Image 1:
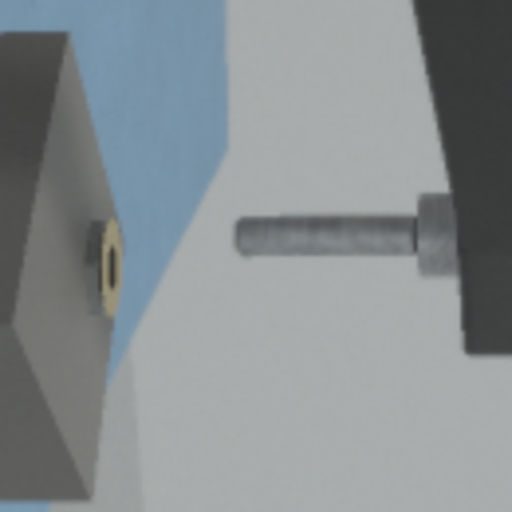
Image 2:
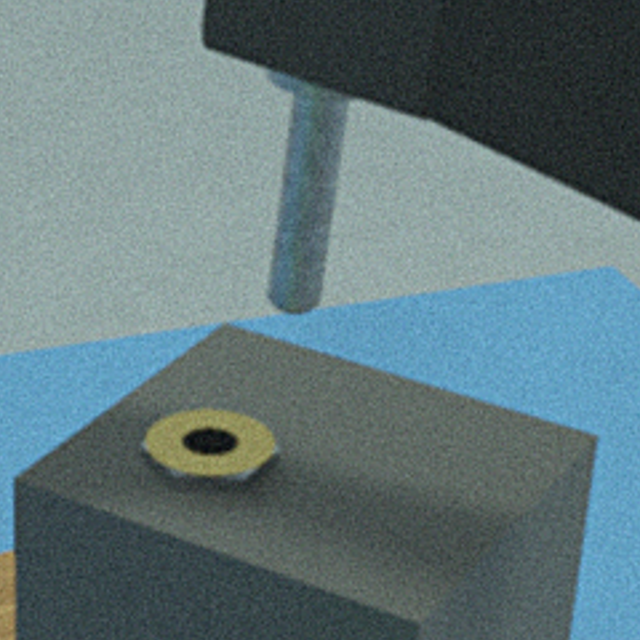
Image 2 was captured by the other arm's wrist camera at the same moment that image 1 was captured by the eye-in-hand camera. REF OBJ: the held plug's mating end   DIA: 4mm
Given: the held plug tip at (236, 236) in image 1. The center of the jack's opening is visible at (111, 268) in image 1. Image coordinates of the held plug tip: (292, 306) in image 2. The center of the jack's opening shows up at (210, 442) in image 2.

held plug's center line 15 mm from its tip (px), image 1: (389, 235)
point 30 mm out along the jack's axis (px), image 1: (404, 270)
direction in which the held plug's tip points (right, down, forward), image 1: [-1.00, 0.00, 0.00]
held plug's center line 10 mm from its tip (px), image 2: (309, 182)
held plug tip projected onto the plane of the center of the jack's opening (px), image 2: (283, 463)
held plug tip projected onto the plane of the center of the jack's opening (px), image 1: (100, 236)

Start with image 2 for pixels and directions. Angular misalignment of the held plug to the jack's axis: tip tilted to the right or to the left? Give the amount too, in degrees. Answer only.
4° left

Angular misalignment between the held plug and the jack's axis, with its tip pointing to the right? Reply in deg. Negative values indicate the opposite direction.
-4

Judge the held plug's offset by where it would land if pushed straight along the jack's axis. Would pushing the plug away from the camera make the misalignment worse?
No
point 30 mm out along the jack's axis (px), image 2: (223, 79)
